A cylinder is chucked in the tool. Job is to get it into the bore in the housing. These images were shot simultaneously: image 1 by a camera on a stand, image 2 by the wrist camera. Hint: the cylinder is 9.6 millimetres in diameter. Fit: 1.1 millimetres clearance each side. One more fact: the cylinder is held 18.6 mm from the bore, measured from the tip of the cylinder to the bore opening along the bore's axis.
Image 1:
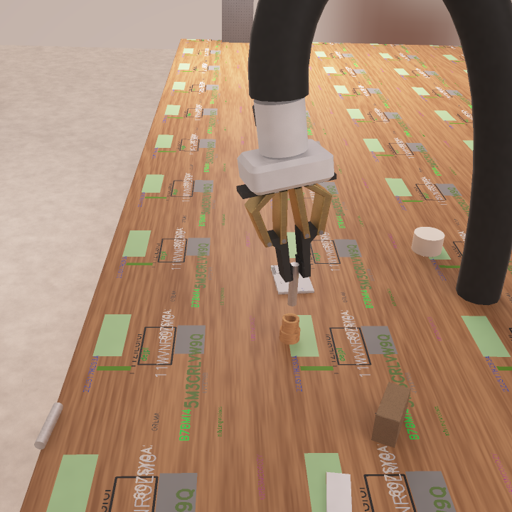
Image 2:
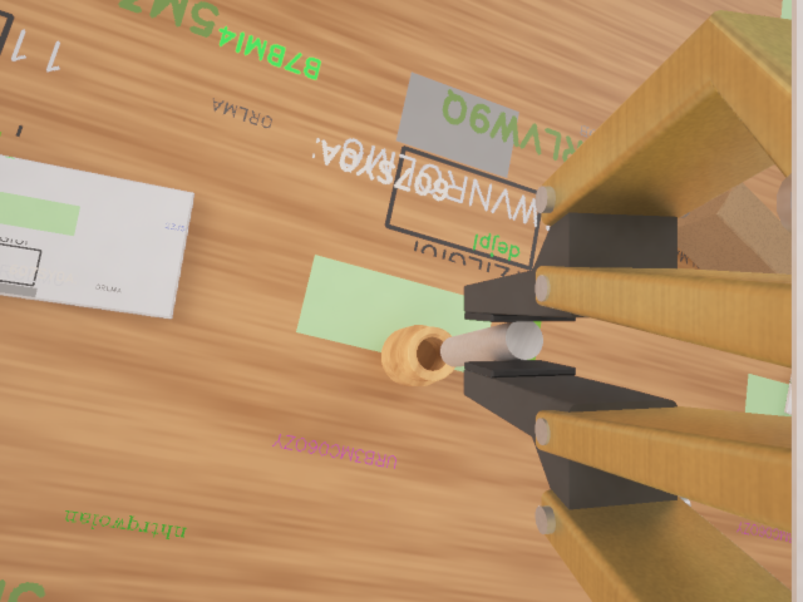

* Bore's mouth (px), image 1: (290, 317)
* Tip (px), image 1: (291, 303)
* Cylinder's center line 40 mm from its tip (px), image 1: (294, 271)
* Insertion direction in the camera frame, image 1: [-0.03, 0.87, 0.50]
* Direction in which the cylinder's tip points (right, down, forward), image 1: [-0.04, 0.89, 0.46]
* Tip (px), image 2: (455, 351)
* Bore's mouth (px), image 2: (433, 353)
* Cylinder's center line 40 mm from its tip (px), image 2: (509, 341)
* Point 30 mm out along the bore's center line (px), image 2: (468, 349)
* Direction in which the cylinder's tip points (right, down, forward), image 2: [-0.25, 0.14, 0.96]
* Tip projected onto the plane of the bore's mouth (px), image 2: (434, 354)
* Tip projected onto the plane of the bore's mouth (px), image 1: (290, 318)
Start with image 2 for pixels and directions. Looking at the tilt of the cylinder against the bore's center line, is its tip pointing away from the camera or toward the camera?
Away
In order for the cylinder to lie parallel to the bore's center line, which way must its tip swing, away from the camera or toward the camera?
Toward
